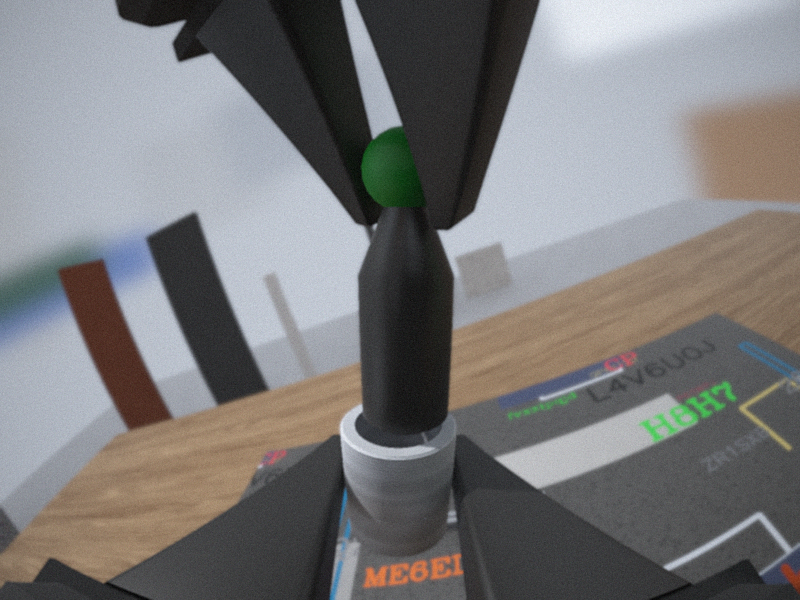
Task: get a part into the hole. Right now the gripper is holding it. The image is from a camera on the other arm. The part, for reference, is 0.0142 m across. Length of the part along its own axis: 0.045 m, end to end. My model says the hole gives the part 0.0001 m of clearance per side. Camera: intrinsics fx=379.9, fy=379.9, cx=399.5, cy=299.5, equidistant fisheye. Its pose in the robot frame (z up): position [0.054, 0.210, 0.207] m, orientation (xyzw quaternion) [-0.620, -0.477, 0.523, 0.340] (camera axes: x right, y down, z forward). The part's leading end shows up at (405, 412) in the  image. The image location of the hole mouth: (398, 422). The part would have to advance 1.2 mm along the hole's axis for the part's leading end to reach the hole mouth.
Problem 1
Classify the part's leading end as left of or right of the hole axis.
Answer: Right
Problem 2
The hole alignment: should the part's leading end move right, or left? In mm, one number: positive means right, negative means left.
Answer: -1
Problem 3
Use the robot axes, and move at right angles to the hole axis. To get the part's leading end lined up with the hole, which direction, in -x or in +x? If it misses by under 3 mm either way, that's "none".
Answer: none
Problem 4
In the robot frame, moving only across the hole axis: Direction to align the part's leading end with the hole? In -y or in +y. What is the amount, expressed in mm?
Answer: -y, 1 mm
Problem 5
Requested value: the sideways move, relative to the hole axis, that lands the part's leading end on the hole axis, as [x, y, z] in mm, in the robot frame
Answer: [1.2, -1.1, 0.4]
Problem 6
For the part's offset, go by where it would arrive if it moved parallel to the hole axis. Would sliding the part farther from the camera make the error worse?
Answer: Yes
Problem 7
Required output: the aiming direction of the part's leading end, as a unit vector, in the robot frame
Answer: [-0.01, -0.32, -0.95]
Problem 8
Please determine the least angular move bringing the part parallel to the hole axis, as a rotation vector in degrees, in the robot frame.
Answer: [0, 0, 0]
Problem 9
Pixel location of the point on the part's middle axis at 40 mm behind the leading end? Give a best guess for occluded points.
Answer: (406, 159)
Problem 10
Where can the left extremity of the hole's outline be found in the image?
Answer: (354, 422)
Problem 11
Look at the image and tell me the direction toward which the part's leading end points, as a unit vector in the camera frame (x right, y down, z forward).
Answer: [0.00, 0.97, 0.24]
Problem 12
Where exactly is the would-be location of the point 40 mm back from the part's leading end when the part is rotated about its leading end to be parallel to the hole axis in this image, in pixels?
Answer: (406, 159)
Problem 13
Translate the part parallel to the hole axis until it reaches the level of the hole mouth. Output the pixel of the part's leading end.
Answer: (405, 419)
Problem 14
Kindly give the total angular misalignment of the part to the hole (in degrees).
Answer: 0°
